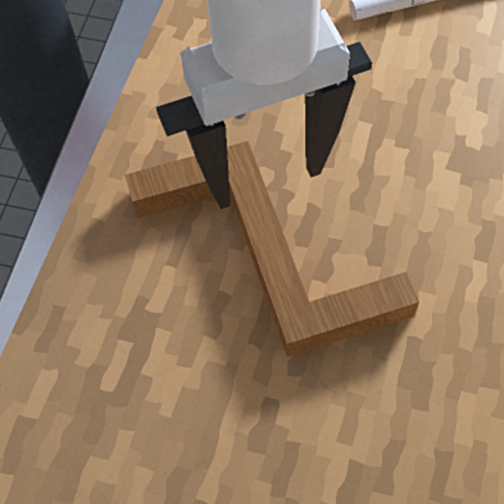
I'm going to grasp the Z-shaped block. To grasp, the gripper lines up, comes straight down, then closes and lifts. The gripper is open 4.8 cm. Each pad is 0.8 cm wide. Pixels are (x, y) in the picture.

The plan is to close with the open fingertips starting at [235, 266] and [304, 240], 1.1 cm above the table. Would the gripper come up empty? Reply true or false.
false
